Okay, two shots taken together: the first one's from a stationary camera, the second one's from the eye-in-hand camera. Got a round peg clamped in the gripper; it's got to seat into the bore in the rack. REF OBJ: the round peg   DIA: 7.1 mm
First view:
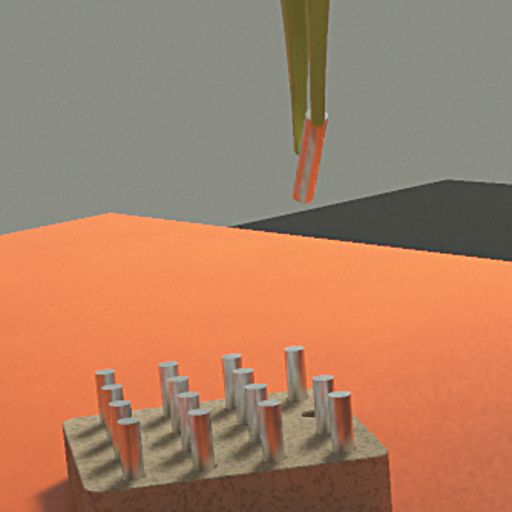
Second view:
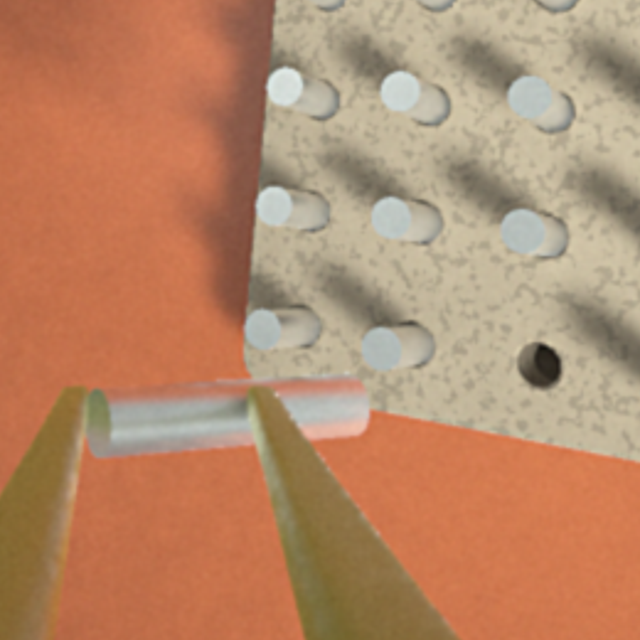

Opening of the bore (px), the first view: x=312, y=413
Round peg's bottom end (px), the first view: x=302, y=196
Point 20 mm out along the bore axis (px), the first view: x=307, y=356
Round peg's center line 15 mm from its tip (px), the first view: x=309, y=160
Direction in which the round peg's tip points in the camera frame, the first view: [-0.05, 0.71, 0.70]
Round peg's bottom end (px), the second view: x=350, y=404
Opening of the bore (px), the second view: x=538, y=364
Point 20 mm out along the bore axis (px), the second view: x=512, y=372
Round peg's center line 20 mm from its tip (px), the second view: x=205, y=414
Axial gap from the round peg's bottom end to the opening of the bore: 75.7 mm
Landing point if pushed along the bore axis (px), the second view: x=500, y=365
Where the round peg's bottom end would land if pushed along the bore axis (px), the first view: x=319, y=418
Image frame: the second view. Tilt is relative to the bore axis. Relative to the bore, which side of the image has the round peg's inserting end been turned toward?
Right
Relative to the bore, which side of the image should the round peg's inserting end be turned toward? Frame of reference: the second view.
Left
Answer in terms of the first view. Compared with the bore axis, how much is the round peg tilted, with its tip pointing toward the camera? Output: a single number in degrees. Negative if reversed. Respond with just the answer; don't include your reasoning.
-31
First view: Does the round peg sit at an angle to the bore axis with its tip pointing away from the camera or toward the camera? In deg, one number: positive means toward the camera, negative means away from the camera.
-31
